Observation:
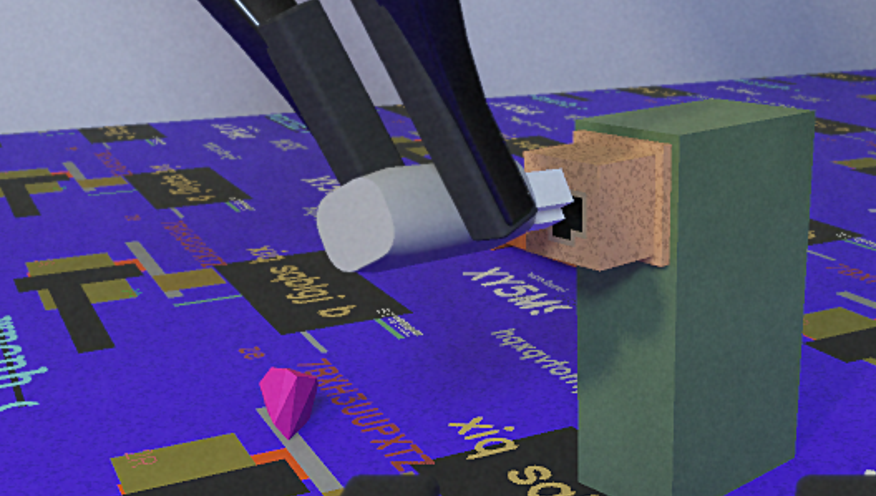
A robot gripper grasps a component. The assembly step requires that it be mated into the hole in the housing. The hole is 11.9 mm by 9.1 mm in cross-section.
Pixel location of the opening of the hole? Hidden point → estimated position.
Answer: [561, 210]

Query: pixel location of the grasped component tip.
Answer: [545, 196]

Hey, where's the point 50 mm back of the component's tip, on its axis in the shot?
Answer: [357, 225]

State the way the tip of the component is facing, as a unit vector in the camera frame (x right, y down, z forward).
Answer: [0.53, -0.19, 0.83]

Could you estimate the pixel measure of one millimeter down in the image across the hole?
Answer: 5.1

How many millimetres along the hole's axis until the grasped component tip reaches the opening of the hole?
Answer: 8 mm

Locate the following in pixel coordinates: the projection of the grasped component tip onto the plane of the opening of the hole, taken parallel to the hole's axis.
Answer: [575, 190]

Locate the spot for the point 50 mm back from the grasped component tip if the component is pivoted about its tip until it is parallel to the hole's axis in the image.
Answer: [317, 244]

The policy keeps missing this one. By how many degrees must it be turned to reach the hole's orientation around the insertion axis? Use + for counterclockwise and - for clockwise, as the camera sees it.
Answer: -29°

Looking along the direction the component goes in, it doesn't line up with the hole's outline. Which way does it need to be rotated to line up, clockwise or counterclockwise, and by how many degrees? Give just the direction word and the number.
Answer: clockwise 29

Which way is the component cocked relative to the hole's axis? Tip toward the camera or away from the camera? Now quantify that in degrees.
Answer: Away, 13°

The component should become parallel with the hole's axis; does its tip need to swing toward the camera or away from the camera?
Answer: Toward

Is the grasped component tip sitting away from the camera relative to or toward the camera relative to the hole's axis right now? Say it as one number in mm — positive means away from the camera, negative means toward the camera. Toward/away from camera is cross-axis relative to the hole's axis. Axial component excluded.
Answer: -5

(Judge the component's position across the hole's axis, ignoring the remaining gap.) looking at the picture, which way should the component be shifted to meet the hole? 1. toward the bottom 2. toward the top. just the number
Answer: 1
